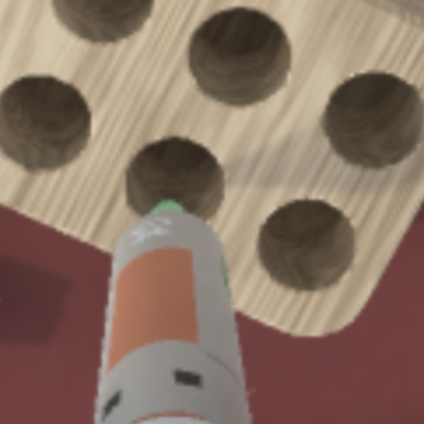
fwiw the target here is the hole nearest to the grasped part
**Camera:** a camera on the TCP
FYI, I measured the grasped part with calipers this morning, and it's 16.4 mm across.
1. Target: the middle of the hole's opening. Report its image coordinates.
[175, 185]

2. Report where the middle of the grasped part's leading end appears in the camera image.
[168, 201]

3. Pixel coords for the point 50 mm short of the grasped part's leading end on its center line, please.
[170, 296]

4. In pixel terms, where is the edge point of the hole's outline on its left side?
[125, 179]

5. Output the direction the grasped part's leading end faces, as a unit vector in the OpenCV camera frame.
[-0.02, -0.13, 0.99]

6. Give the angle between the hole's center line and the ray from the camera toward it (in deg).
21°

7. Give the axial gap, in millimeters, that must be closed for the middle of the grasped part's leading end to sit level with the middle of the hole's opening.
8.8 mm

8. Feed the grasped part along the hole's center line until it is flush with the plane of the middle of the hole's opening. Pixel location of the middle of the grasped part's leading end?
[170, 182]

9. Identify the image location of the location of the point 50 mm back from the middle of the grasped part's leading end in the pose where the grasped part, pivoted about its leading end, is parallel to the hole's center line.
[151, 338]

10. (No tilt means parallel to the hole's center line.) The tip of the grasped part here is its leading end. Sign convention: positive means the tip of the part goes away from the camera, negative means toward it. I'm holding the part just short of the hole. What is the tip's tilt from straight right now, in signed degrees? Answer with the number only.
7

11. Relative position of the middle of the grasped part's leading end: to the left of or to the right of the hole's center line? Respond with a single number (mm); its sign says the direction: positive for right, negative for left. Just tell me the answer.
-0.9

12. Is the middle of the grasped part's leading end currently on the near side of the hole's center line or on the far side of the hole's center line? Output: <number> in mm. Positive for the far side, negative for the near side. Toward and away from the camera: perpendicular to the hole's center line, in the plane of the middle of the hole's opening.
-0.5

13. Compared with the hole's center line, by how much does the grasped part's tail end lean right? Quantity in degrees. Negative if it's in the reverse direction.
+2

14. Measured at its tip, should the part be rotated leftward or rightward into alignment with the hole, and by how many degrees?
Rightward, 2°
